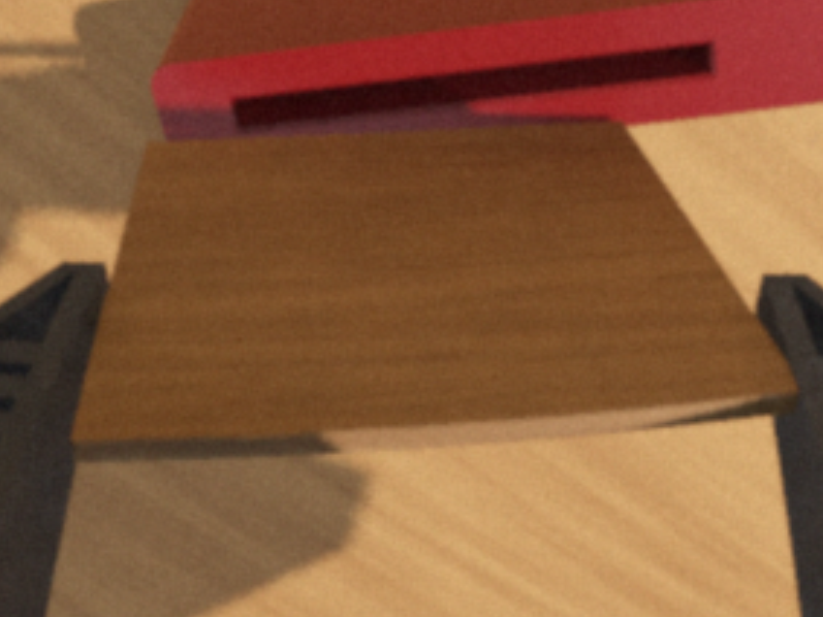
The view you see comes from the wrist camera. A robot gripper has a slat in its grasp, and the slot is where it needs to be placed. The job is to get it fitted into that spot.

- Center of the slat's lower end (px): (387, 139)
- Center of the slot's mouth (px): (469, 88)
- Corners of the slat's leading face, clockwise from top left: (149, 141), (619, 120), (618, 137), (151, 157)
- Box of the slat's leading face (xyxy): [149, 120, 619, 157]
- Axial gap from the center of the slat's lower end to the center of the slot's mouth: 5 mm
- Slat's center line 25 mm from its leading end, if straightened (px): (372, 268)
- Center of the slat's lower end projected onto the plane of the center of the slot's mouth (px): (390, 116)
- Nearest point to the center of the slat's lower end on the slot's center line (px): (469, 111)

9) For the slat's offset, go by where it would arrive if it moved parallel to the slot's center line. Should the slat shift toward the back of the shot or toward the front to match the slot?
Toward the front

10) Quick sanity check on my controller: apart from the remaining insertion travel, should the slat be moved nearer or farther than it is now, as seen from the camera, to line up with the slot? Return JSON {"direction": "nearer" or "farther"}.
{"direction": "nearer"}

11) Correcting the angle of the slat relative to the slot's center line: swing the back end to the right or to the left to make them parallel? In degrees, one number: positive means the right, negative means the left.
-7

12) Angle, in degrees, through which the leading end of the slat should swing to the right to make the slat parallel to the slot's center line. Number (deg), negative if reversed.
7

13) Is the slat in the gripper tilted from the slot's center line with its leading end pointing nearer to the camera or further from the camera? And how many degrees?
9° further

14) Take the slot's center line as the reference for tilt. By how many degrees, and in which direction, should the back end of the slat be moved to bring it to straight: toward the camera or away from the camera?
9°, away from the camera

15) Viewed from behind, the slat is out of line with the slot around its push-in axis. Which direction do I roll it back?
Counterclockwise

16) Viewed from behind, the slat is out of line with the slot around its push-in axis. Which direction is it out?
Clockwise
